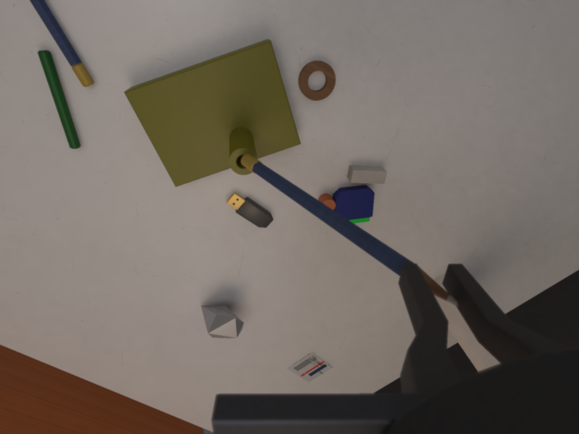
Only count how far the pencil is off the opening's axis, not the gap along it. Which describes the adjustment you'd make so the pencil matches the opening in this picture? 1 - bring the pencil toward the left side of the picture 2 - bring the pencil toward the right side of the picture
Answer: 1
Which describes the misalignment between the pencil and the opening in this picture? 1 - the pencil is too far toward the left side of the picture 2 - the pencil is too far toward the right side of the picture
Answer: 2
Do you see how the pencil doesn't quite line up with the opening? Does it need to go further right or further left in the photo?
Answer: It needs to go further left.
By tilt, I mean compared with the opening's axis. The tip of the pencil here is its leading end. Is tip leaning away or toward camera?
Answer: toward
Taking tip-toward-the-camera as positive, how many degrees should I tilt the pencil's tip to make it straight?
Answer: -4 degrees
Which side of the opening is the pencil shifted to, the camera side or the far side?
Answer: The camera side, 2.4 mm.
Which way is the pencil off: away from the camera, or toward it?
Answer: toward
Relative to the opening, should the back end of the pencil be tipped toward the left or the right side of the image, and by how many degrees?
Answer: Toward the left side, 26 degrees
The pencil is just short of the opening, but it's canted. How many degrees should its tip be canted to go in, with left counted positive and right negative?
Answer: -26°
